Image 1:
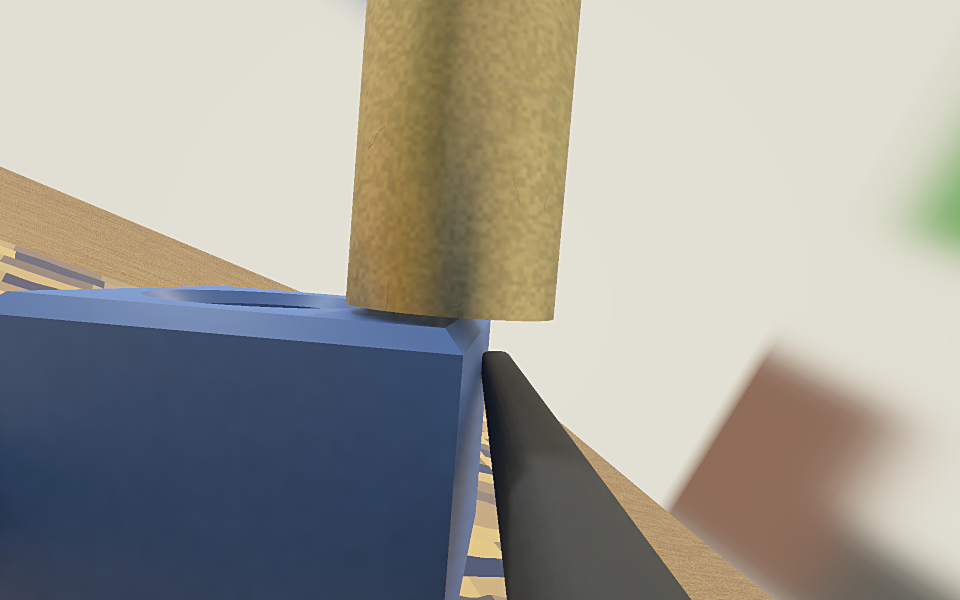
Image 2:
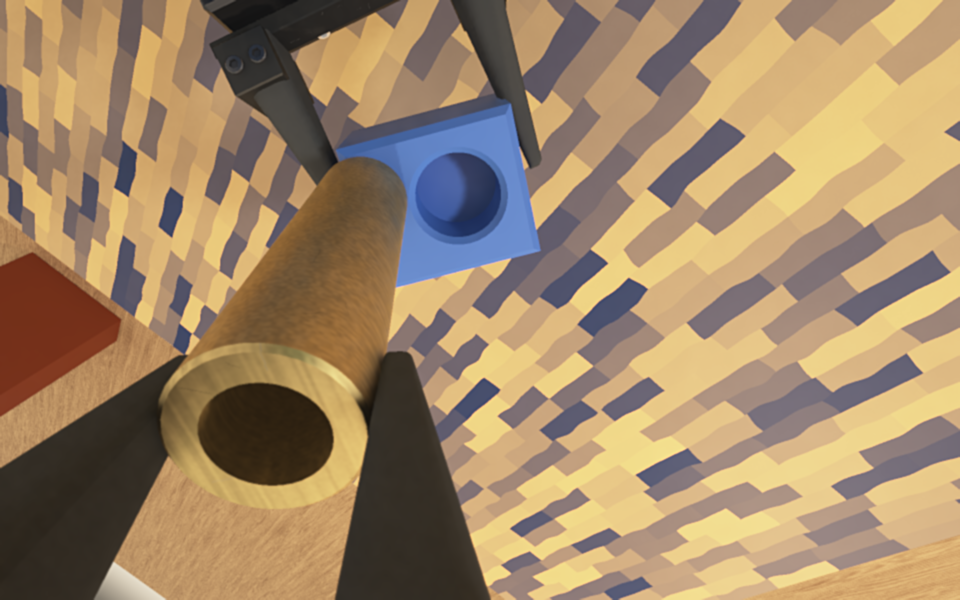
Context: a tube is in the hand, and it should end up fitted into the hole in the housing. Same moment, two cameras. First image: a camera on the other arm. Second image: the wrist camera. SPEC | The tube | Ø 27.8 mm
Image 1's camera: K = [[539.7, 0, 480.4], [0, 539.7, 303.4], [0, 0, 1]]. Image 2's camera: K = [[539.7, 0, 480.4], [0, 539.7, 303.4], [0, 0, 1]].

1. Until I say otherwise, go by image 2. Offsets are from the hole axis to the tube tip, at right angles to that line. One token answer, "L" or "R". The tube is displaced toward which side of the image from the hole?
L
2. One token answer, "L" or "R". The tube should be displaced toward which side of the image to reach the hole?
R
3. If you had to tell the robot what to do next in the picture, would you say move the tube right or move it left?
I'd say move it right.
